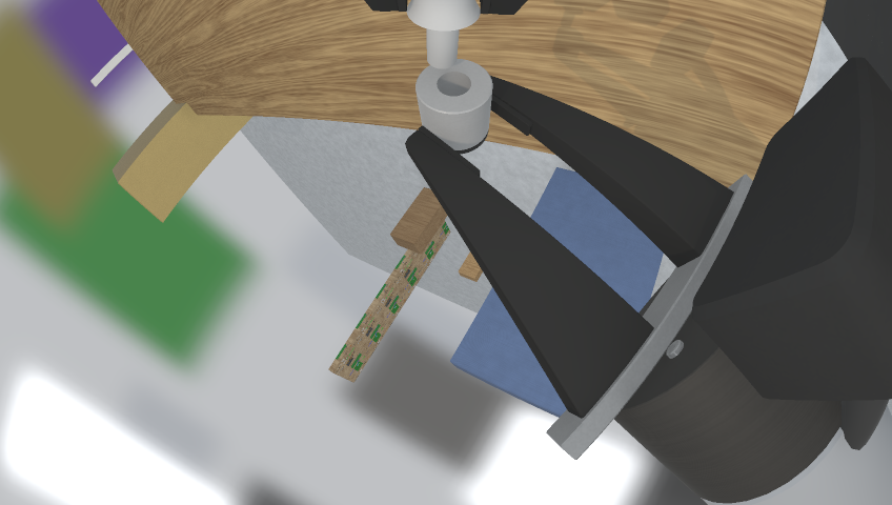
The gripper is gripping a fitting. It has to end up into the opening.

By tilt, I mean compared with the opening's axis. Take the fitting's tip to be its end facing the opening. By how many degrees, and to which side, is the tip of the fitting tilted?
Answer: 5° to the left
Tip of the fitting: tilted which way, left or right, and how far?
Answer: 5° to the left
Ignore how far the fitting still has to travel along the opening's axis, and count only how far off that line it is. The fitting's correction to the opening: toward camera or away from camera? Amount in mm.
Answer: Toward camera, 7.3 mm.
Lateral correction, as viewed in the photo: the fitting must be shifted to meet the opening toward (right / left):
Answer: Right
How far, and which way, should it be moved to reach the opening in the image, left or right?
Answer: 3.1 mm right
